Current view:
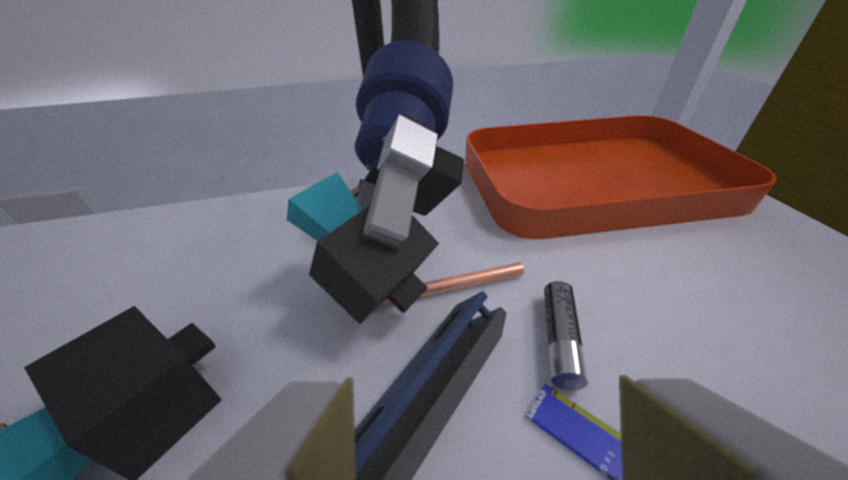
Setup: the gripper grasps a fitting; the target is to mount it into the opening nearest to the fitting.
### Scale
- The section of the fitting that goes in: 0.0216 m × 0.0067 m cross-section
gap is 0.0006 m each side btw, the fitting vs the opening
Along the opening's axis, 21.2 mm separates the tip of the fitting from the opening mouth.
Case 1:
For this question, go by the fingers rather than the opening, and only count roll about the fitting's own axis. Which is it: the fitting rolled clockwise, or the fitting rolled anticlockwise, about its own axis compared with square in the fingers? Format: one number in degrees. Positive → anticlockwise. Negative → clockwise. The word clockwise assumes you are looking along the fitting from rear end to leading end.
0
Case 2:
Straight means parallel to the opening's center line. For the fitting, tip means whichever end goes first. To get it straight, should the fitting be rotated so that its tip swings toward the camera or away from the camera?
Away from the camera
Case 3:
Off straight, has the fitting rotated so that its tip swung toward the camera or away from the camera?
Toward the camera
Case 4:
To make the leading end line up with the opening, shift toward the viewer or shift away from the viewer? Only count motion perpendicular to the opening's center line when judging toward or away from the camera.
toward
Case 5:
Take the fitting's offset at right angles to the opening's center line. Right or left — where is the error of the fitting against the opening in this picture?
Left
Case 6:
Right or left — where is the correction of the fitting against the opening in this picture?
Right
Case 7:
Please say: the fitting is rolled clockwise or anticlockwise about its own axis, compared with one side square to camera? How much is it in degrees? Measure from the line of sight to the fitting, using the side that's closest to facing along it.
anticlockwise, 28 degrees
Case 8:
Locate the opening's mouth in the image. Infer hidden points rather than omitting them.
[446, 325]
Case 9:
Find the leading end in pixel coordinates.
[416, 300]
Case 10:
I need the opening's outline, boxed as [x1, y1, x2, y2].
[432, 310, 460, 340]
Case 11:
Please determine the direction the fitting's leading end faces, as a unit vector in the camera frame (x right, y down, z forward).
[0.71, 0.70, -0.09]
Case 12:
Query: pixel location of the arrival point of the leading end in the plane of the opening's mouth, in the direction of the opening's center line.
[440, 327]
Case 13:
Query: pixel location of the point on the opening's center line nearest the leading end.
[421, 297]
